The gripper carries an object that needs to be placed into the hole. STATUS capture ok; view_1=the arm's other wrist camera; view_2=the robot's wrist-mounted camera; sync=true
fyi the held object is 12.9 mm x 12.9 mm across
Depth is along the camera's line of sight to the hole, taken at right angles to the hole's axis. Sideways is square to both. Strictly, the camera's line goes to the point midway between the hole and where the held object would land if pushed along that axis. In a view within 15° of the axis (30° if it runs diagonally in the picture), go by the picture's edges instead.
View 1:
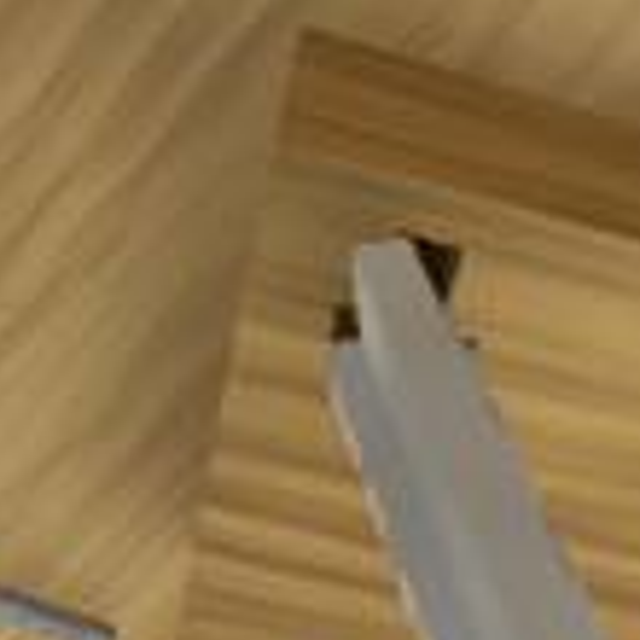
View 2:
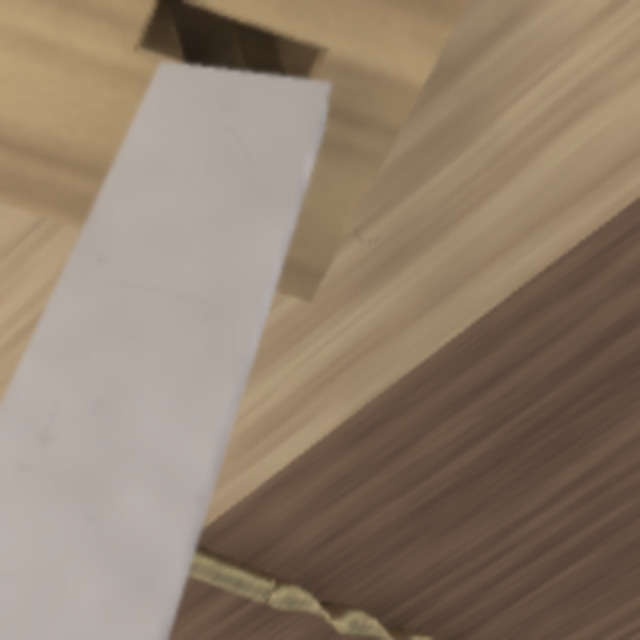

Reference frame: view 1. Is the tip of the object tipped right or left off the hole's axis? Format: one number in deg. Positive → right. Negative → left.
-15
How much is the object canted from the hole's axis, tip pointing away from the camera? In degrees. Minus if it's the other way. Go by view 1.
8
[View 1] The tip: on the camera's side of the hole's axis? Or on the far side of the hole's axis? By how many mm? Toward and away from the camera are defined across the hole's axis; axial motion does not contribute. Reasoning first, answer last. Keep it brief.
View 1: tip at (385, 304), hole at (414, 303)
View 2: tip at (237, 148), hole at (206, 106)
Let g be the gap along the axis, d the offset away from view 1's camera, and s the offset to the right in view 1
s ≈ -2.6 mm
In view 1 it looks 0.5 mm out along the axis: 0.55 g + 0.84 d + 0.01 s = 0.5
In view 2 it looks 3.7 mm out along the axis: 0.39 g - 0.78 d - 0.49 s = 3.7
Solving: g = 3.2 mm, d = -1.5 mm
So: camera's side, 1.5 mm
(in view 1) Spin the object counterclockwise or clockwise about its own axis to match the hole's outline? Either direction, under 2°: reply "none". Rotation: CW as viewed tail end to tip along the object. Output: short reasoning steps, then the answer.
Across its tip, its midline runs from (323, 313) to (445, 294)
Matched to the hole, that would run from (324, 295) to (443, 312)
So it's rolled about 18° counterclockwise
So: clockwise
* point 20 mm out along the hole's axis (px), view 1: (398, 433)
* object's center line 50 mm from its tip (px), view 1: (519, 618)
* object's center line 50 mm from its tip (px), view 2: (86, 550)
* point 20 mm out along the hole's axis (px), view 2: (236, 219)
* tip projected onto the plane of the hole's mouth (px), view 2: (232, 131)
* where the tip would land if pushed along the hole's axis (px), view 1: (387, 285)
